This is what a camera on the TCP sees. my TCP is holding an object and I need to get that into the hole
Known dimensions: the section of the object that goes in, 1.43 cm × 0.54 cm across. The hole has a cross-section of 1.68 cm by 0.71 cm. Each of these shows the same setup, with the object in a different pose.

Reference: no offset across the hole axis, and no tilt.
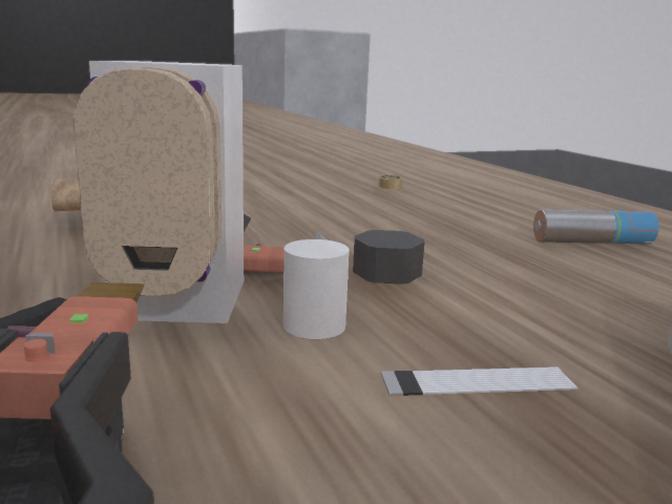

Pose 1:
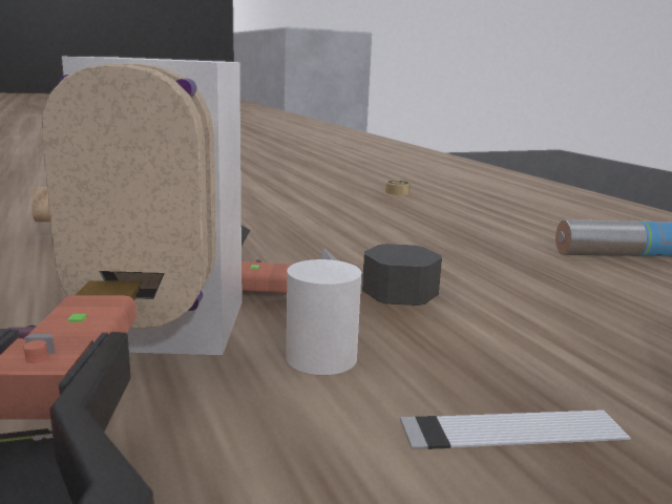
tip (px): [117, 289]
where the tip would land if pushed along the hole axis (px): [119, 286]

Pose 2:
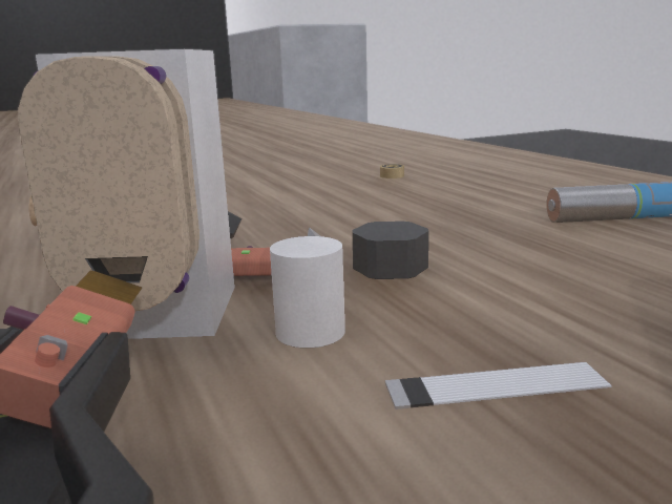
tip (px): [114, 286]
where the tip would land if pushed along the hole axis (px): [124, 275]

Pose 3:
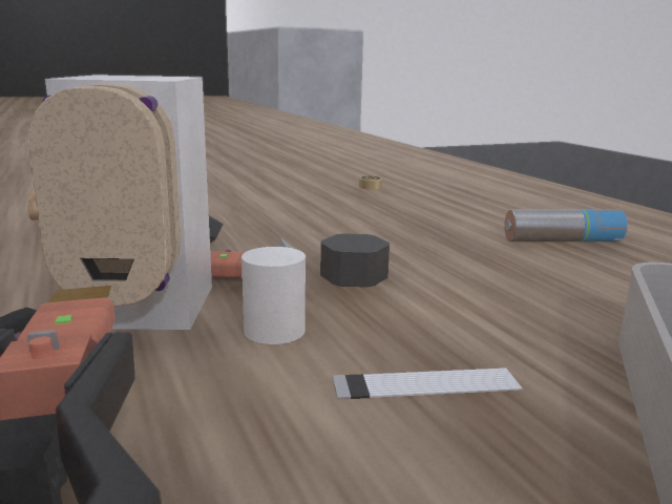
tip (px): [85, 296]
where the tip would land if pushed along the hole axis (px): [127, 255]

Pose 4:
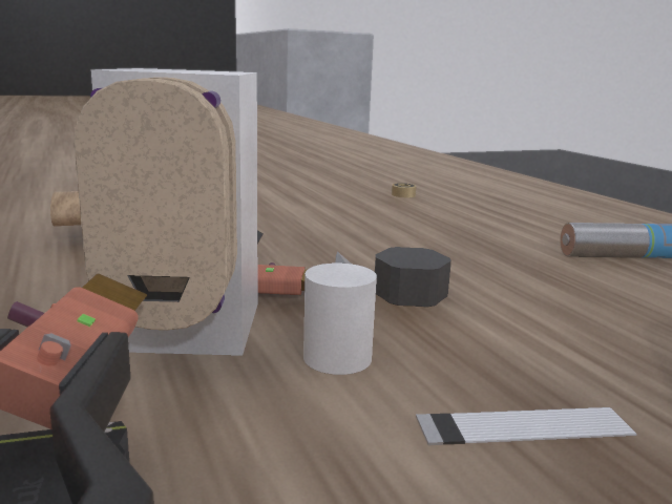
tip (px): [119, 291]
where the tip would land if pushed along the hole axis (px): [129, 280]

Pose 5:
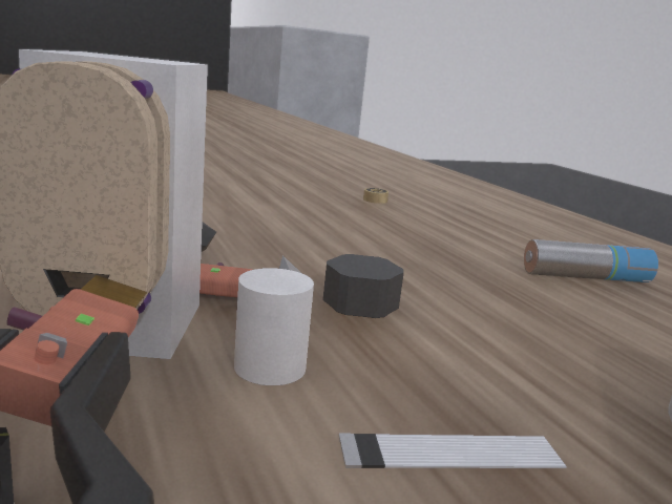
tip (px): [119, 291]
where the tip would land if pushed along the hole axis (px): [120, 291]

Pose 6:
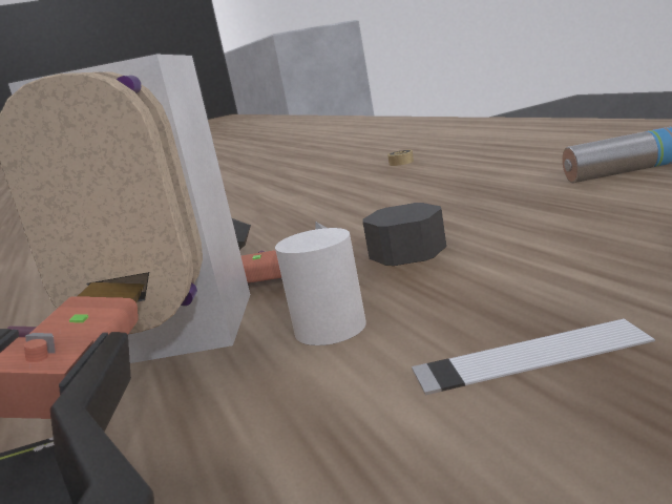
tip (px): [119, 291]
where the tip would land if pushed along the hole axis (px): [121, 289]

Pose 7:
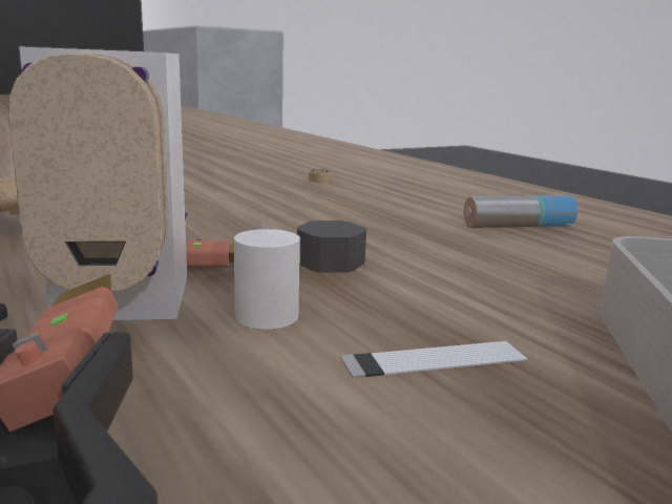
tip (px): [90, 291]
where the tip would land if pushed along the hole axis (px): [108, 264]
